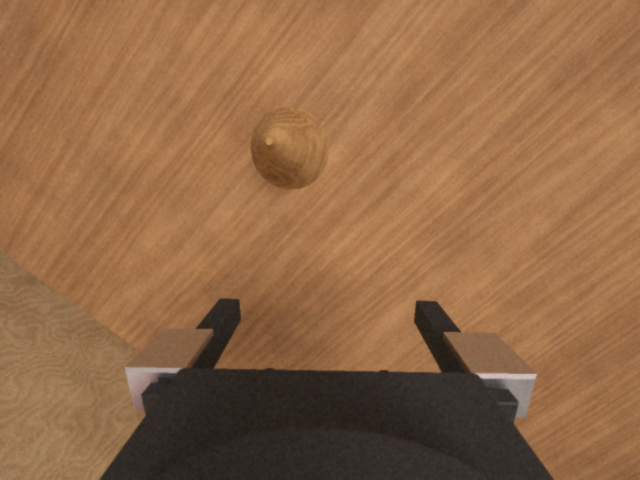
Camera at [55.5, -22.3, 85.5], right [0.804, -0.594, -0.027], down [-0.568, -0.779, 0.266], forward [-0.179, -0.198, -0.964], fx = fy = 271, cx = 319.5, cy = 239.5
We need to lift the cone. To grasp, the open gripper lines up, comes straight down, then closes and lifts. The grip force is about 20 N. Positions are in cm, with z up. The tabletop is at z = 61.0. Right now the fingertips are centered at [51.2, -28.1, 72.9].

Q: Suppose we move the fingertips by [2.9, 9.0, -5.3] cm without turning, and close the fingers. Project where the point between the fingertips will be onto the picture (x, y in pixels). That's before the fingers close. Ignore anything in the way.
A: [279, 137]

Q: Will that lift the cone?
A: Yes

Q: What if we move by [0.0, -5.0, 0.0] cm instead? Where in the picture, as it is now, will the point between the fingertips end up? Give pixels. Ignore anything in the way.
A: [379, 374]

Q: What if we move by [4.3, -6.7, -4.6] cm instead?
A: [431, 314]

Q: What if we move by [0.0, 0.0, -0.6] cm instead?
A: [326, 303]

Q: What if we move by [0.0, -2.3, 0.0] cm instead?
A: [352, 341]

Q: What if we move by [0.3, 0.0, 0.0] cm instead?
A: [330, 307]

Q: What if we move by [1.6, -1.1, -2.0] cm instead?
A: [359, 292]

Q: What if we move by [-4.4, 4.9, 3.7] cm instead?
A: [158, 325]
